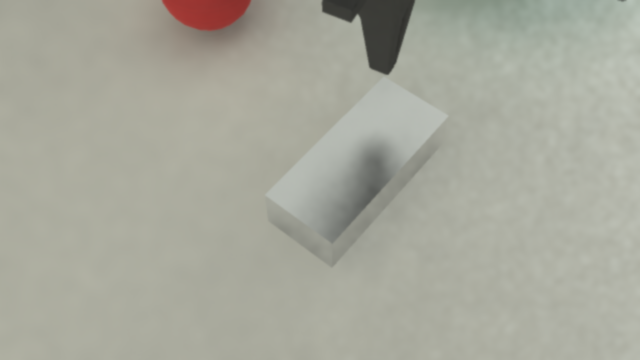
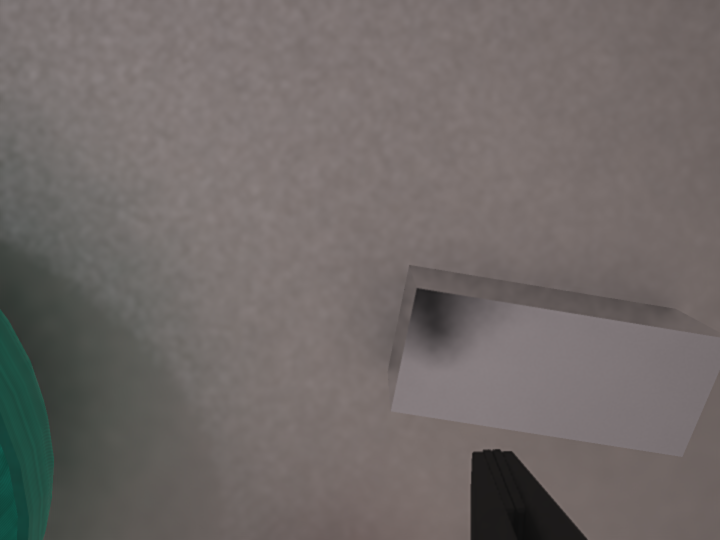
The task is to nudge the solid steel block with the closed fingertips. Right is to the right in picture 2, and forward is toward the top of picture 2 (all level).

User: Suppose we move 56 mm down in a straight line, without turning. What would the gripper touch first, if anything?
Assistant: The solid steel block
